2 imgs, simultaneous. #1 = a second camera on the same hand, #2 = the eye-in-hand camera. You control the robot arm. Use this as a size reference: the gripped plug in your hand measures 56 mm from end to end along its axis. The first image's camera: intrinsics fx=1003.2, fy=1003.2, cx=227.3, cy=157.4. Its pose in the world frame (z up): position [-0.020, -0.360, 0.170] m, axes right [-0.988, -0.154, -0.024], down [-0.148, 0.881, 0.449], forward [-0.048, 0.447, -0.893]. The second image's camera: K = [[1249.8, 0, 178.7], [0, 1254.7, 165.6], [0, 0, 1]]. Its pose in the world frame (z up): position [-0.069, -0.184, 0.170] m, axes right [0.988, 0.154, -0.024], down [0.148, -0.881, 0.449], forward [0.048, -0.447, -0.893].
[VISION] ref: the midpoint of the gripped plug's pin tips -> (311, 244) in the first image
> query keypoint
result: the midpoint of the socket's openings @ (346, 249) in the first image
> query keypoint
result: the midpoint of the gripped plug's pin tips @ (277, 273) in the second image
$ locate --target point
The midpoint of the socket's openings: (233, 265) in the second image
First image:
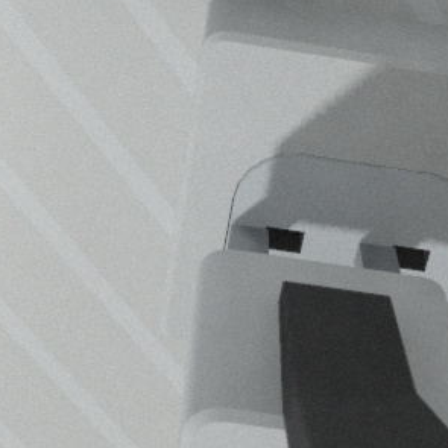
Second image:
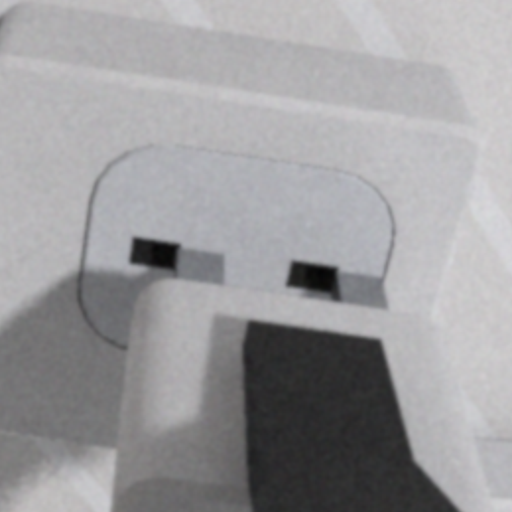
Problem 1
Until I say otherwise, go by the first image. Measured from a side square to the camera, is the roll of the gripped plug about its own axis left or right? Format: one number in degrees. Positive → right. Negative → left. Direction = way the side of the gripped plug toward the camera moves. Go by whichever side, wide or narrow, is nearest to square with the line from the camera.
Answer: +16
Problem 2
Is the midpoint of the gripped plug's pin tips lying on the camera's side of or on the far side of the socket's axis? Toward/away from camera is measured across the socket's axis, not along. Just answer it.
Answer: camera's side
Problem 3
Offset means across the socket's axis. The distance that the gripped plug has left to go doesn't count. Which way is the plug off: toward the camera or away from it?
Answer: Toward the camera, 1.9 mm.
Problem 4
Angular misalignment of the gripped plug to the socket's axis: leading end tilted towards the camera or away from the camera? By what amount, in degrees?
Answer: 0 deg
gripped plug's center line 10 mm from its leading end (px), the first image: (314, 276)
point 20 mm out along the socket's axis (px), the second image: (236, 349)
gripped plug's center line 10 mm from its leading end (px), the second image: (281, 313)
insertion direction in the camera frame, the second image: [0.02, -0.45, 0.89]
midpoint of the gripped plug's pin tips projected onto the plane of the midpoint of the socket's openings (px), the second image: (277, 272)
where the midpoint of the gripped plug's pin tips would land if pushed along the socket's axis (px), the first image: (311, 243)
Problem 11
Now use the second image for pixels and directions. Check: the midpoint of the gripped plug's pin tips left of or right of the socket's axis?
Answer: right
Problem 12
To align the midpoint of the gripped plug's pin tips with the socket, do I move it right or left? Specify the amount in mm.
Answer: left, 6.0 mm
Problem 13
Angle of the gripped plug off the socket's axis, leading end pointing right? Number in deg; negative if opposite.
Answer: 0
